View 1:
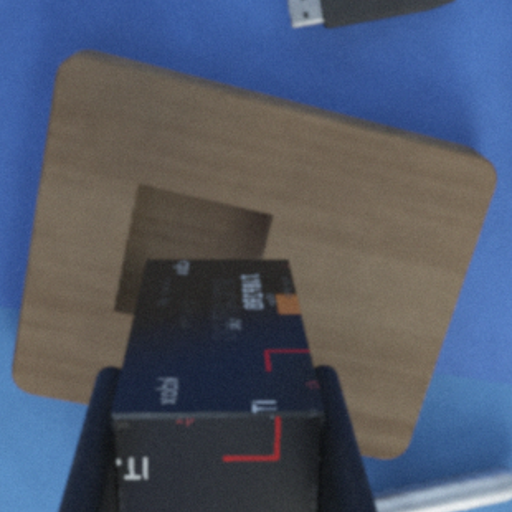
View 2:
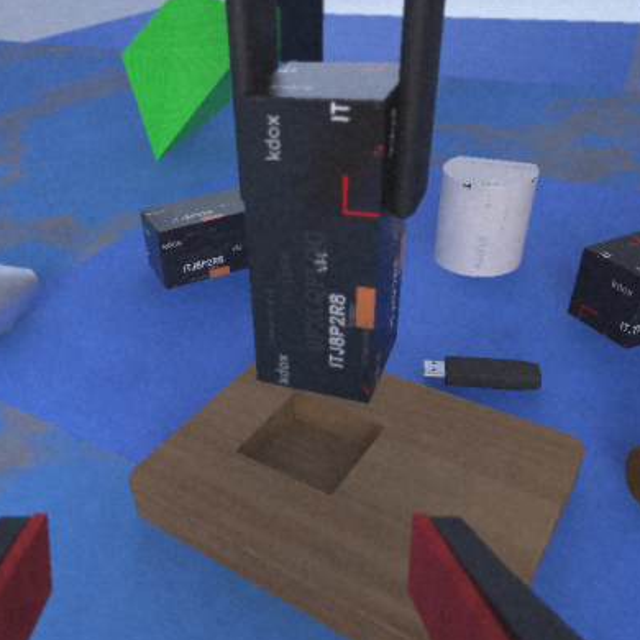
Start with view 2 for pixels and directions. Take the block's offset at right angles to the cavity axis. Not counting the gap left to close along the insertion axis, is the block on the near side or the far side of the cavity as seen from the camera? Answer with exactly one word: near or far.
near
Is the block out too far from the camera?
No
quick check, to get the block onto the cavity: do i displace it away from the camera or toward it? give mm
away from the camera, 4 mm
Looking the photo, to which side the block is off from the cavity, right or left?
Right
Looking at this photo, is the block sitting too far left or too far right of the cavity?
It's sitting too far right.
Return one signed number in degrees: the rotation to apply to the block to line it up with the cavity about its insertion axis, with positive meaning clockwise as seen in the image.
13
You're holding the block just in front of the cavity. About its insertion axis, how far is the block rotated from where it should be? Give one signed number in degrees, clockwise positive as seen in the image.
-13°
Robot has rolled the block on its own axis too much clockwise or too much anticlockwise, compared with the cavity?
anticlockwise
